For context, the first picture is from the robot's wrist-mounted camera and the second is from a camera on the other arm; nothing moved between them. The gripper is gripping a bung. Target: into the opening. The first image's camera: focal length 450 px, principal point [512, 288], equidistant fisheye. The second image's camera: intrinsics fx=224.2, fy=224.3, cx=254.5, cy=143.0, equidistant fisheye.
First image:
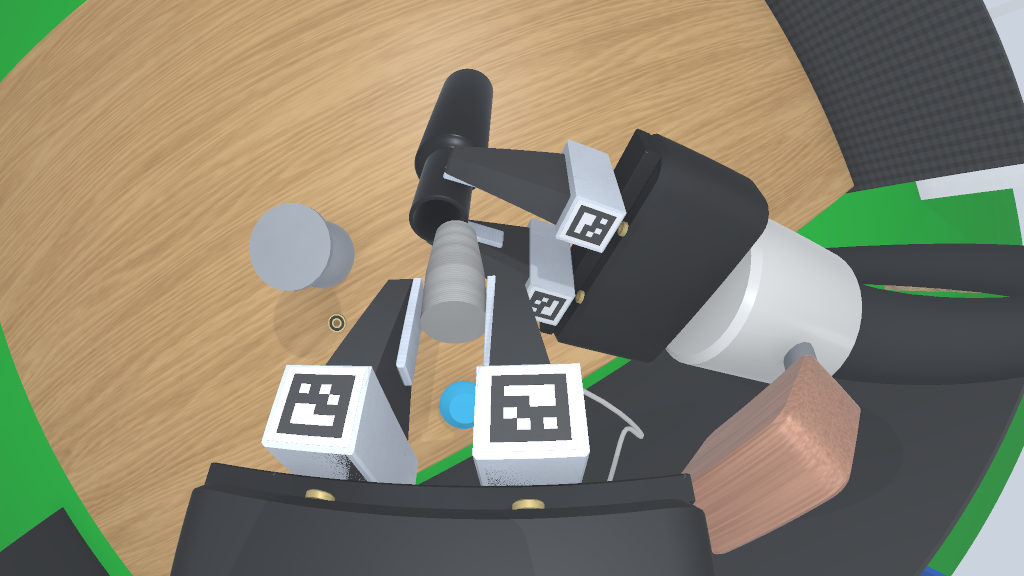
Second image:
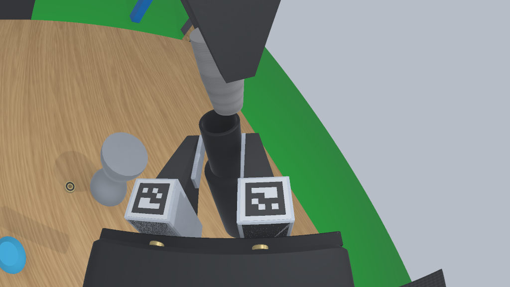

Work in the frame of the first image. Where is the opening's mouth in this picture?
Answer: [438, 221]
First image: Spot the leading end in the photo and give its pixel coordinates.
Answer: [455, 236]
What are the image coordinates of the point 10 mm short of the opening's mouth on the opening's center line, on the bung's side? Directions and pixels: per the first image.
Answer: [434, 240]
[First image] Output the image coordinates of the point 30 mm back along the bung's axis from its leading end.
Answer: [454, 315]
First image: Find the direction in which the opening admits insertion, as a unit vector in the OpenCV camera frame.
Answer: [-0.01, -0.70, 0.72]
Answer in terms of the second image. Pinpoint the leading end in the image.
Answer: [228, 105]
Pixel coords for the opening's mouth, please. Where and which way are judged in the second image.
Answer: [219, 120]
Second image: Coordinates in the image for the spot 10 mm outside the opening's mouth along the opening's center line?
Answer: [216, 103]
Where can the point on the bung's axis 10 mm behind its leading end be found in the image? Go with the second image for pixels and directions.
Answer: [224, 85]
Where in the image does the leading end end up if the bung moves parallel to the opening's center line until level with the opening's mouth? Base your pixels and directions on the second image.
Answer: [231, 128]
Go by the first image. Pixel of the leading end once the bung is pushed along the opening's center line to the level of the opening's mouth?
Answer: [459, 210]
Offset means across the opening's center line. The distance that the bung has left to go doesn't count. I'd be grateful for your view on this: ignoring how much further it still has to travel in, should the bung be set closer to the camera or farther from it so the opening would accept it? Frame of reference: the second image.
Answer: farther
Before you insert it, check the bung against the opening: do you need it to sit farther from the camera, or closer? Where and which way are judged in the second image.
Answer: Farther
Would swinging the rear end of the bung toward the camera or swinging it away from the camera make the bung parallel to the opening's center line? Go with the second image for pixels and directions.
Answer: Away
